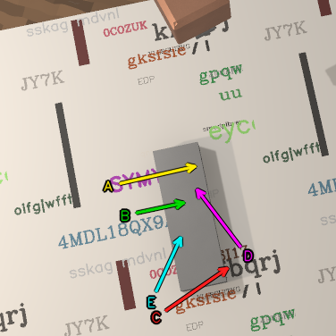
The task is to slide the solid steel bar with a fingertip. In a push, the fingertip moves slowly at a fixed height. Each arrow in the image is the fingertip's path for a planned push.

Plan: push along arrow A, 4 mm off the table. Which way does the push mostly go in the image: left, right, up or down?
right

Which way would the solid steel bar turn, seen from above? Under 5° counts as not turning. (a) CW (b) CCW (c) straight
a
